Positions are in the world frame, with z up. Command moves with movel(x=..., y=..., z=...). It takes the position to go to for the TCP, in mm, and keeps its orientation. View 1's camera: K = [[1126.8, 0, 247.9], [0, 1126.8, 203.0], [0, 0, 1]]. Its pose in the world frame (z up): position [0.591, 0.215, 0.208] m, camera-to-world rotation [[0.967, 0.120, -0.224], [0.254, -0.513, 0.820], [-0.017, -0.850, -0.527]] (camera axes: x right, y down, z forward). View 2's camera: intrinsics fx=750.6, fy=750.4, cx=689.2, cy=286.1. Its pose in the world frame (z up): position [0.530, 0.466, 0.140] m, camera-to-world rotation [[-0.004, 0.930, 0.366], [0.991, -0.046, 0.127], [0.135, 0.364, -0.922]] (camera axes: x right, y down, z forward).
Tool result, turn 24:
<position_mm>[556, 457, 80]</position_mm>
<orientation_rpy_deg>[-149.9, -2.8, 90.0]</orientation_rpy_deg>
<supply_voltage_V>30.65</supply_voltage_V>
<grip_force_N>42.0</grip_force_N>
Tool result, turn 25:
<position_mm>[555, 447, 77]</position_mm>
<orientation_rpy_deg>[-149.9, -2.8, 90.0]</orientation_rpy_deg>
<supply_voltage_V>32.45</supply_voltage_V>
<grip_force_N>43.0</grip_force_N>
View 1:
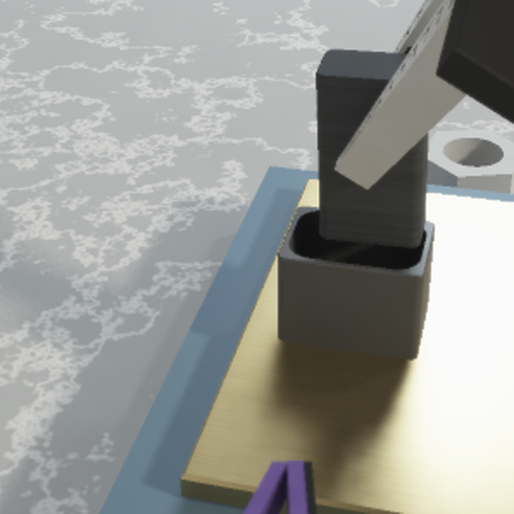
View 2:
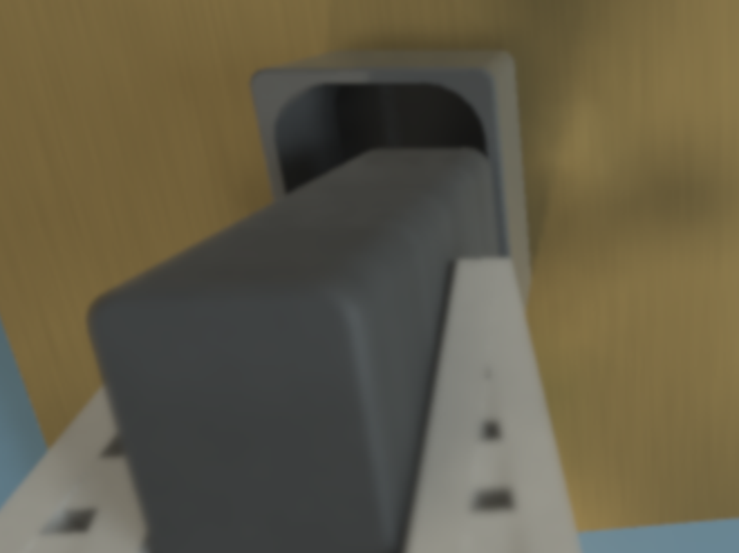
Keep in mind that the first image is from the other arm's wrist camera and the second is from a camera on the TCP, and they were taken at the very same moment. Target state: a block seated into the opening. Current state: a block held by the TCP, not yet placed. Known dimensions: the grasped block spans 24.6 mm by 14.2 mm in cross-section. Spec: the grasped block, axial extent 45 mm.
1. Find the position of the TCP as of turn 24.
[556, 457, 80]

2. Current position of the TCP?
[555, 447, 77]

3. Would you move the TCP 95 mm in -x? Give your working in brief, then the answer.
Now at [555, 447, 77]
Move by [-95, 0, 0]
x: 555 - 95 = 460
y: 447 + 0 = 447
z: 77 + 0 = 77
So: movel(x=460, y=447, z=77)

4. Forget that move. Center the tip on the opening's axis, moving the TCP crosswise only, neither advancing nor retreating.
movel(x=552, y=443, z=77)
